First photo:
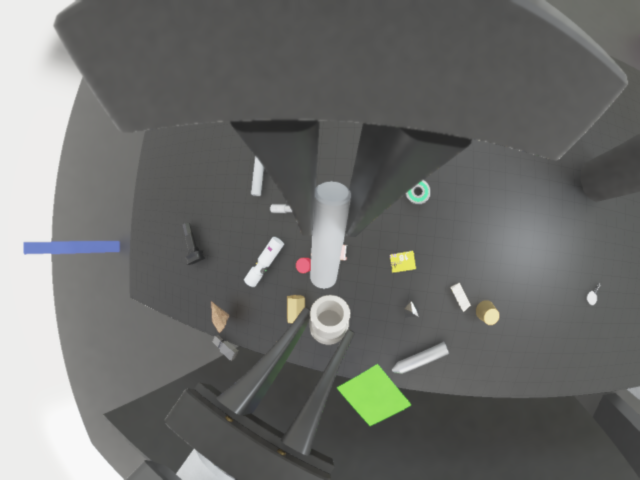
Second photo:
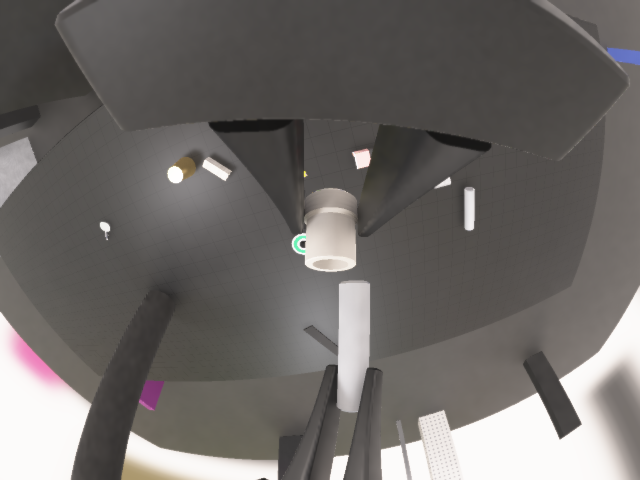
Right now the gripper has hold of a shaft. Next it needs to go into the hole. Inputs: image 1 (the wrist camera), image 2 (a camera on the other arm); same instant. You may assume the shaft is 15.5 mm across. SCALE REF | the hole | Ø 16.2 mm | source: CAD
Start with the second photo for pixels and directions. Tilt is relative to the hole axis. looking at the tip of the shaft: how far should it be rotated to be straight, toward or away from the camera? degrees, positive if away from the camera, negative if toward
+8.4°

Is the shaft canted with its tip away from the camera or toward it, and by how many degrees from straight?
Tip toward the camera, 8.4°

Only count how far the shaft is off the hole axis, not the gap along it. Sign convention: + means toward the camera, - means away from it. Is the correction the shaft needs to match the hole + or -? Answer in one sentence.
The correction is +.

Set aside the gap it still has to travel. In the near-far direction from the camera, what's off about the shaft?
It's too far from the camera.

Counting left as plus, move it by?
11.3 mm
